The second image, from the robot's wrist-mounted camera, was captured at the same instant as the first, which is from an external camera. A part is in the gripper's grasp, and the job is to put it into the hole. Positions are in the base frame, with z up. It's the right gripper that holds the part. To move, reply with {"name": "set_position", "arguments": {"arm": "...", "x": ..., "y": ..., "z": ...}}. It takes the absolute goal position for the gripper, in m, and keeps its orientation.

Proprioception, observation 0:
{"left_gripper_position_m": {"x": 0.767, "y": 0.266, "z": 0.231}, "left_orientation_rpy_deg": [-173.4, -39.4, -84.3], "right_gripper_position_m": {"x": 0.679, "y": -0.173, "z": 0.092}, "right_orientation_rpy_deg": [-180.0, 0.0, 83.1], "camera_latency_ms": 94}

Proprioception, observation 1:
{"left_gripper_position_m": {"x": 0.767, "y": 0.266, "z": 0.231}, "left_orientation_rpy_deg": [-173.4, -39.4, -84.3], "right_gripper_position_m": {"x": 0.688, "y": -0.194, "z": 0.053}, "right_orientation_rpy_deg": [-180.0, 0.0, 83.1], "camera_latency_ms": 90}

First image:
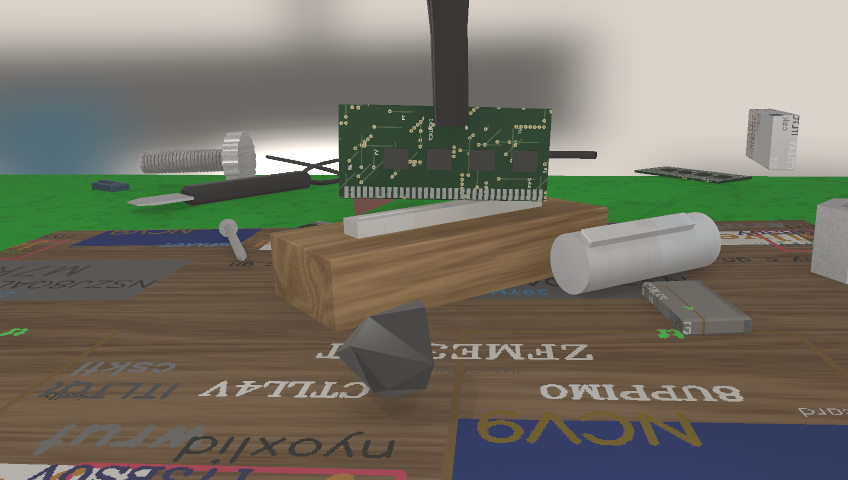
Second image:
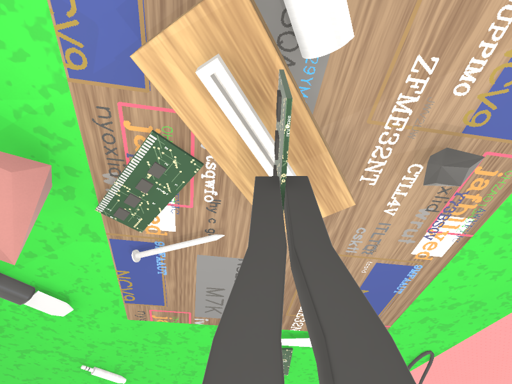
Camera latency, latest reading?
90 ms
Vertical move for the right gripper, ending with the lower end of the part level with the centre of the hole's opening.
{"name": "set_position", "arguments": {"arm": "right", "x": 0.688, "y": -0.194, "z": 0.050}}
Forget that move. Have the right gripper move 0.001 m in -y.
{"name": "set_position", "arguments": {"arm": "right", "x": 0.688, "y": -0.195, "z": 0.053}}
